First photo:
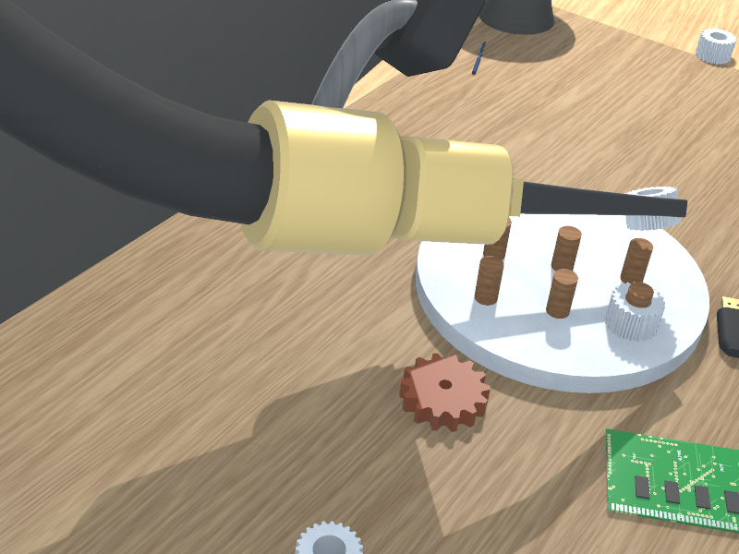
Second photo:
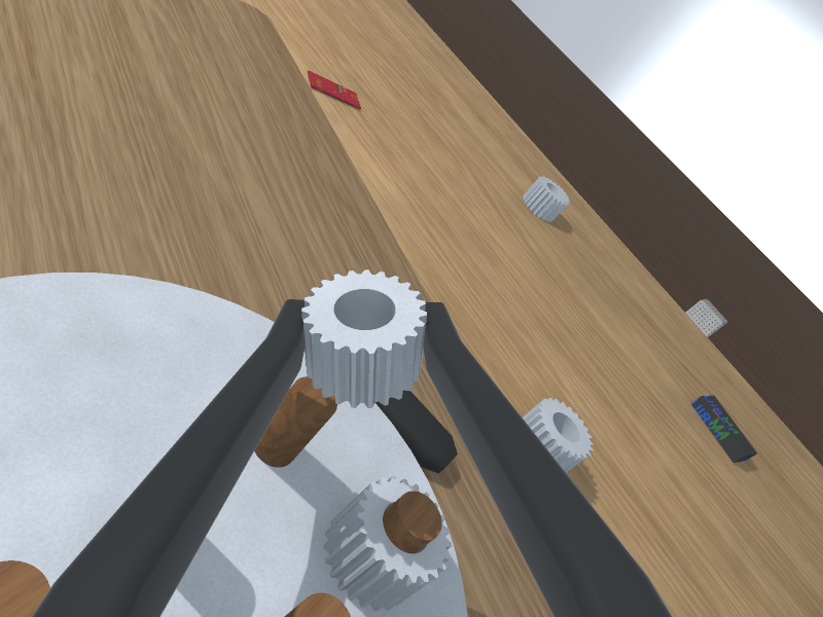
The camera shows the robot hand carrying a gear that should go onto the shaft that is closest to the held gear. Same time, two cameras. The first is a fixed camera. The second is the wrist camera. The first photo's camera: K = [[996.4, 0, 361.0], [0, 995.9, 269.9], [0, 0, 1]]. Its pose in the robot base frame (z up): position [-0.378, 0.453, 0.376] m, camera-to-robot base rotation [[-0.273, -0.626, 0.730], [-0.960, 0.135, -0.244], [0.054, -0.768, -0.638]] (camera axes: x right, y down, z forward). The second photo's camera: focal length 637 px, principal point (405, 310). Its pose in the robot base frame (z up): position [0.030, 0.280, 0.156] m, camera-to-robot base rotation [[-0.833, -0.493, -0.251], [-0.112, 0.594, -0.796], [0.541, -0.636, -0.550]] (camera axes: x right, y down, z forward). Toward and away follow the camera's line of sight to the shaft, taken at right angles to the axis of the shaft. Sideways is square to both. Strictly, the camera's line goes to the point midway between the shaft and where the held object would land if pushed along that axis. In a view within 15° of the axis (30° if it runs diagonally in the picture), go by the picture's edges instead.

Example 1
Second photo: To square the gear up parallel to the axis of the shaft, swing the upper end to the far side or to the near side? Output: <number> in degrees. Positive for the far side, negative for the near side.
14
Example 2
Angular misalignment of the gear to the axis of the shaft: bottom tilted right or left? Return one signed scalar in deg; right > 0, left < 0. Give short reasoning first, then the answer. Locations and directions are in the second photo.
Bottom at (363, 363)
10 mm back along its center line: (364, 334)
If it were straight, that would be at (385, 338)
The difference has a component of 18.6 px left
At about 4.21 px/mm, that's 18.6 / 4.21 = 4.4 mm
Its upper end leans asin(4.4 / 10) = 26° that way, so its bottom points right
Answer: 26
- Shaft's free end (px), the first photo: (641, 245)
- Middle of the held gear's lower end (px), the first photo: (653, 224)
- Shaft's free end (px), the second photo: (315, 397)
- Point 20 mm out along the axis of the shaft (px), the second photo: (353, 351)
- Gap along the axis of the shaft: 17.7 mm
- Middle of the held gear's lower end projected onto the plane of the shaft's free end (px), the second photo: (329, 403)
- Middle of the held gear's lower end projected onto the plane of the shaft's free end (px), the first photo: (645, 249)
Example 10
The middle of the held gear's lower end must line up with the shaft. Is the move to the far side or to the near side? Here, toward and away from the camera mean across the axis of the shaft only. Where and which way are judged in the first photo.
Far side
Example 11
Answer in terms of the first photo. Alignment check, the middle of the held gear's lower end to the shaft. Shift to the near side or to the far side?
Far side
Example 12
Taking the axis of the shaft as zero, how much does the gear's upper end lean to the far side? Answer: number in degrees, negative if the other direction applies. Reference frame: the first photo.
21
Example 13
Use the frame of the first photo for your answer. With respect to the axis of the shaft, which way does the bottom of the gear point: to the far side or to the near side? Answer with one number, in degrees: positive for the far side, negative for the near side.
-21
